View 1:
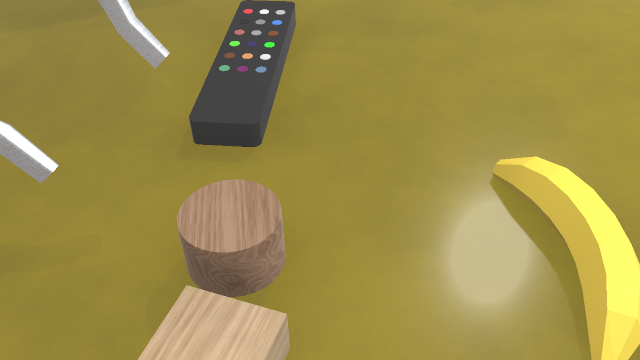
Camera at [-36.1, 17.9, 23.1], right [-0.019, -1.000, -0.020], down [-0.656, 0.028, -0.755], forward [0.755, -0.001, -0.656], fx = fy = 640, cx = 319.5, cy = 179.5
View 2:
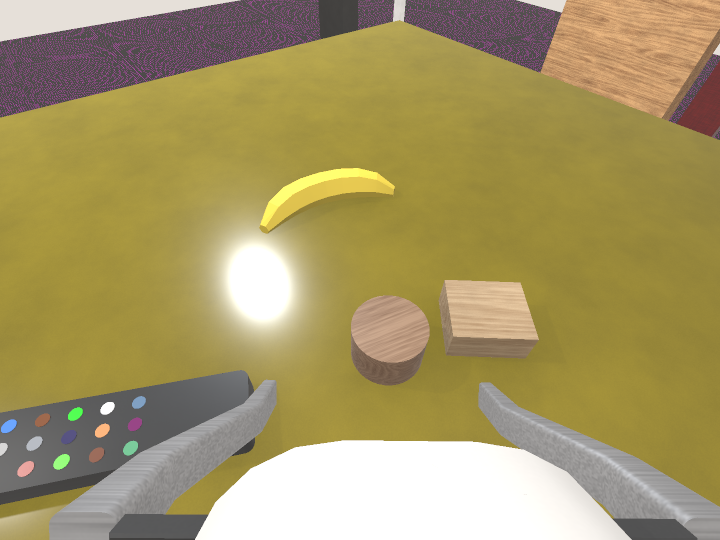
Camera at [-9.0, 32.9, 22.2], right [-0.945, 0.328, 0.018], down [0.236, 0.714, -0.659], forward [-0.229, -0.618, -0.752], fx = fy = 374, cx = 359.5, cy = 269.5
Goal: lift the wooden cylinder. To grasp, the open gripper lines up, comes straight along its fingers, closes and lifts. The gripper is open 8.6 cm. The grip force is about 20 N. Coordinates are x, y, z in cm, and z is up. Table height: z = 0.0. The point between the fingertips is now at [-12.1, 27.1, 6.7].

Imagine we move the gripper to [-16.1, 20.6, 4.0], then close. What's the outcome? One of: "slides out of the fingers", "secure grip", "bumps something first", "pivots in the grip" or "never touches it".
never touches it
